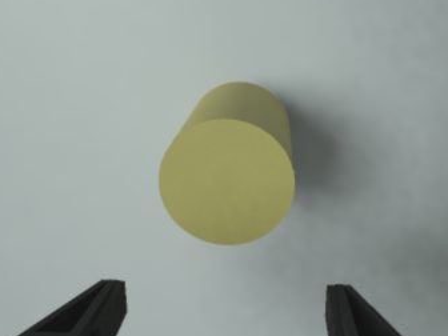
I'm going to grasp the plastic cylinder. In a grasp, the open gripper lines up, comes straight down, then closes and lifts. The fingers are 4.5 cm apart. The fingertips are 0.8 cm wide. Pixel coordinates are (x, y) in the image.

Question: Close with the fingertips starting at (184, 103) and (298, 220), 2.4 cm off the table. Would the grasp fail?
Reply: No
